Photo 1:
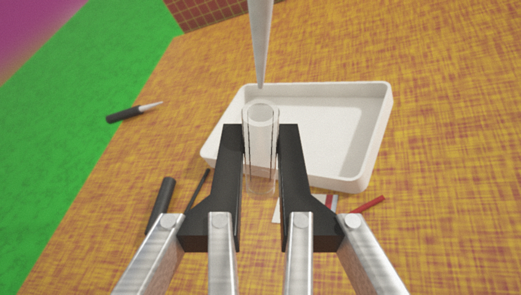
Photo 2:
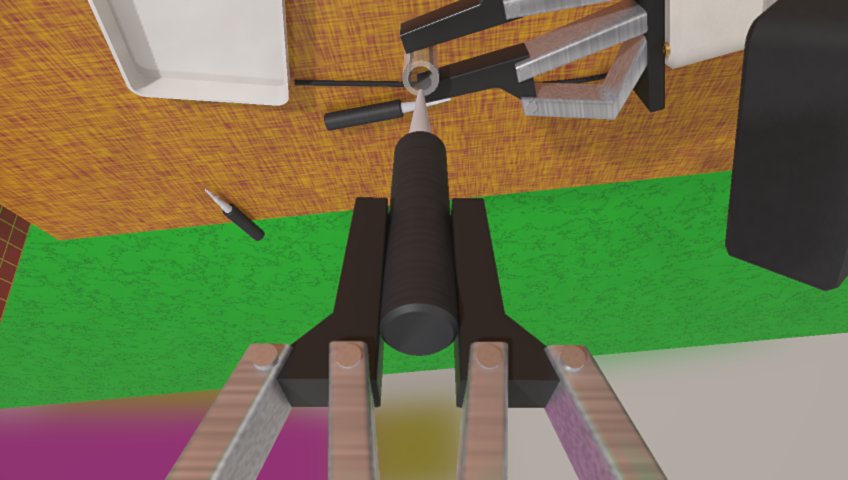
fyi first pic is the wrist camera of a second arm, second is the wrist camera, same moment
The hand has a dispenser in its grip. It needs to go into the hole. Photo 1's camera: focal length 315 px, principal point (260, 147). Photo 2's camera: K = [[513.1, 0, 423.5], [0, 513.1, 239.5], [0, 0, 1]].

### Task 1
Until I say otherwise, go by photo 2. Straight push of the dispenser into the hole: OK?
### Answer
Yes. It's lined up and straight, so slide it straight in.
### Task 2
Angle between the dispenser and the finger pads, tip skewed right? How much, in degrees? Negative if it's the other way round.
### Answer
0
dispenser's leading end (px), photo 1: (260, 87)
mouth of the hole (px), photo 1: (260, 112)
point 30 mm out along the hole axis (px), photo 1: (260, 34)
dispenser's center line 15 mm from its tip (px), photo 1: (260, 46)
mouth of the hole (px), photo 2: (420, 78)
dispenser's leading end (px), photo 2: (420, 91)
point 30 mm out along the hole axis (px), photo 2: (420, 116)
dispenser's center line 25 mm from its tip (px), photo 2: (420, 125)
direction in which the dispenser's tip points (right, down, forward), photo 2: [0.00, -0.64, 0.76]
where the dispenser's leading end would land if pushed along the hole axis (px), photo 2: (420, 78)
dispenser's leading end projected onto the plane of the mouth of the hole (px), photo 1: (260, 112)
